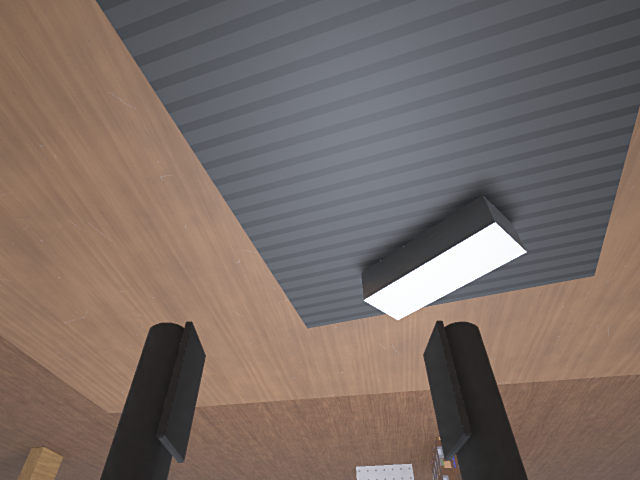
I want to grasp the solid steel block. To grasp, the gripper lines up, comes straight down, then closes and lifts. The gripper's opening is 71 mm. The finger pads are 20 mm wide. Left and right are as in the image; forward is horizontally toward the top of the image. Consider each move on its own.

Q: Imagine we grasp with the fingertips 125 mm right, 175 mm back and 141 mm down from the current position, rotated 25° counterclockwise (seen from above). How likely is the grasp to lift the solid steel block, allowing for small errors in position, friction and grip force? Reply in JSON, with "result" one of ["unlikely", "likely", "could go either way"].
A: {"result": "unlikely"}

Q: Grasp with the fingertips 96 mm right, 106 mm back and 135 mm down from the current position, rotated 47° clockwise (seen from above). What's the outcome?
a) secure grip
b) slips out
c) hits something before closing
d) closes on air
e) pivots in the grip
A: c

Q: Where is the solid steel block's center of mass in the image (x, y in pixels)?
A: (436, 263)
